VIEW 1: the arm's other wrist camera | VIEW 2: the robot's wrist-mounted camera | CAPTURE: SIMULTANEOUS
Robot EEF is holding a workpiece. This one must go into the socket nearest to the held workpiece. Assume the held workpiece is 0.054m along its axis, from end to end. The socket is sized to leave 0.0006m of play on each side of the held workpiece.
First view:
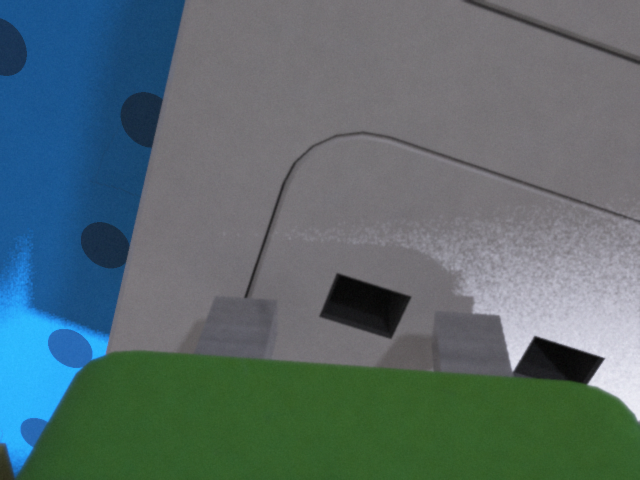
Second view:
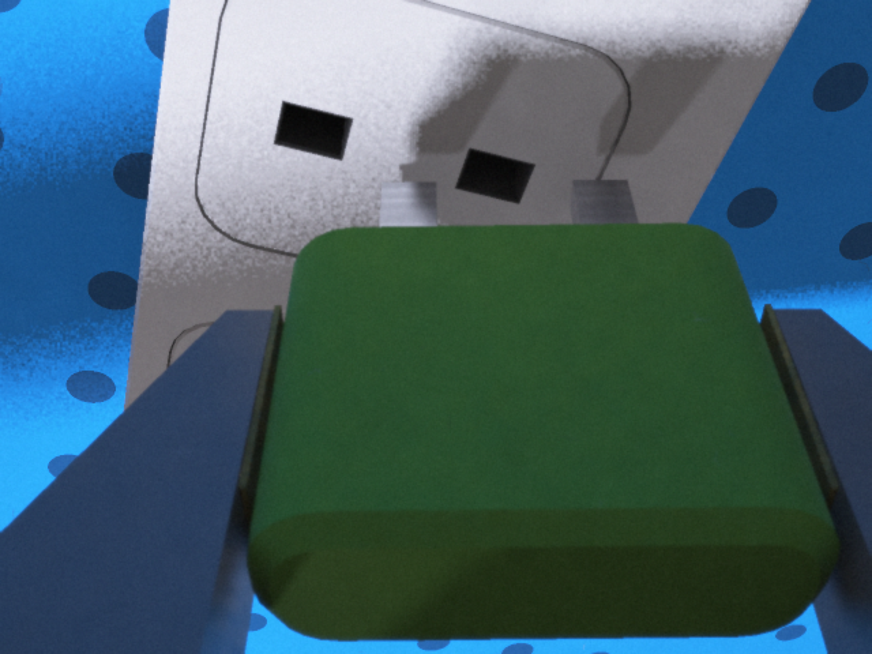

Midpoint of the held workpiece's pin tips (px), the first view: [355, 319]
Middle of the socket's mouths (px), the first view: [462, 337]
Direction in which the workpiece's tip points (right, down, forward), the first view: [0.08, -0.49, 0.87]
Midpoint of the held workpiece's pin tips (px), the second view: [503, 192]
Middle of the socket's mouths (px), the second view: [405, 154]
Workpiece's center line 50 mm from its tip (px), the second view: [538, 548]
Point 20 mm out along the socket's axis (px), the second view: [400, 259]
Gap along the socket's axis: 3 mm
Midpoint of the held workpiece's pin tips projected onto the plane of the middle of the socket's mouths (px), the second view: [502, 179]
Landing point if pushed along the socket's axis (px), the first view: [355, 303]
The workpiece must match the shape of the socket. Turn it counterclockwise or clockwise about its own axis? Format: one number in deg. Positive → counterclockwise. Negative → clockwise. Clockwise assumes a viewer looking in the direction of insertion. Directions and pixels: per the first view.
-17
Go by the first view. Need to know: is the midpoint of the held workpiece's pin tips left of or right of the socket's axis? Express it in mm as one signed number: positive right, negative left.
-11
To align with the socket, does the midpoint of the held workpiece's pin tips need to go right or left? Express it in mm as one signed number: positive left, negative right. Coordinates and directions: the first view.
-11
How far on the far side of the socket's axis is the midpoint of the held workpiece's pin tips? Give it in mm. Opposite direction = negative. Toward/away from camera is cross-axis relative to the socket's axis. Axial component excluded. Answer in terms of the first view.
-5
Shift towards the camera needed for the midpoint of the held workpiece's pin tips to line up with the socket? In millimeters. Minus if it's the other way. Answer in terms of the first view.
-5
